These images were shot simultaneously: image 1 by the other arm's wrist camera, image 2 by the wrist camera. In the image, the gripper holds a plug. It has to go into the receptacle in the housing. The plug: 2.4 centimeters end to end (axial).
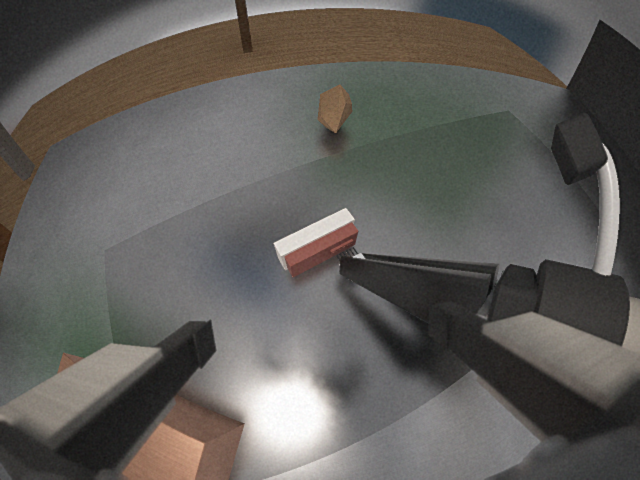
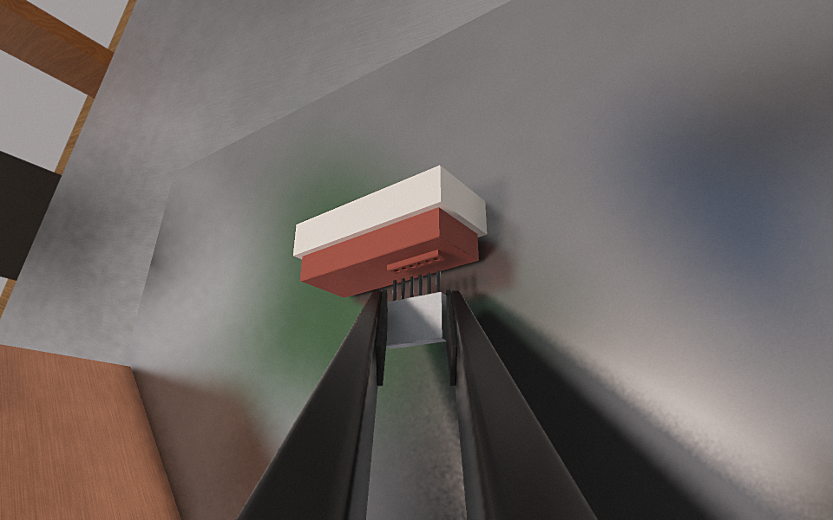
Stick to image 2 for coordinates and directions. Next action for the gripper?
Roll the plug 7° counterclockwise, as seen from its back end. Then push it straight in.
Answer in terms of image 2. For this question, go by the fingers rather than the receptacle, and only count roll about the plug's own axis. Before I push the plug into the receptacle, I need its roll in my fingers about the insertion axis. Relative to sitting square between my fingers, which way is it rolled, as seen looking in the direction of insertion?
Counterclockwise
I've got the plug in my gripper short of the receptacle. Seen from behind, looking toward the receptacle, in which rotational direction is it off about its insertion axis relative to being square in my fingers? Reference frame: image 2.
Counter-clockwise
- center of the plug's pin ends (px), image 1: [344, 251]
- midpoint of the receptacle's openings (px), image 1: [342, 247]
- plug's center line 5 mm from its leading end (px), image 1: [347, 255]
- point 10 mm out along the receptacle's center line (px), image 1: [348, 256]
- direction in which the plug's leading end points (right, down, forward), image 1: [-0.49, -0.76, 0.42]
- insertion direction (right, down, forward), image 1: [-0.50, -0.76, 0.42]
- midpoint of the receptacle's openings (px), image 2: [416, 265]
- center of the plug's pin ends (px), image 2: [416, 276]
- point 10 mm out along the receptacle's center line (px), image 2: [416, 291]
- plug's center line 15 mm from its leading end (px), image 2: [415, 317]
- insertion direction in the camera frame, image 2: [0.00, -0.92, 0.40]
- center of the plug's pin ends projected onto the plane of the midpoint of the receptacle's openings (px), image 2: [416, 265]
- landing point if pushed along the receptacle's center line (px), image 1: [342, 247]
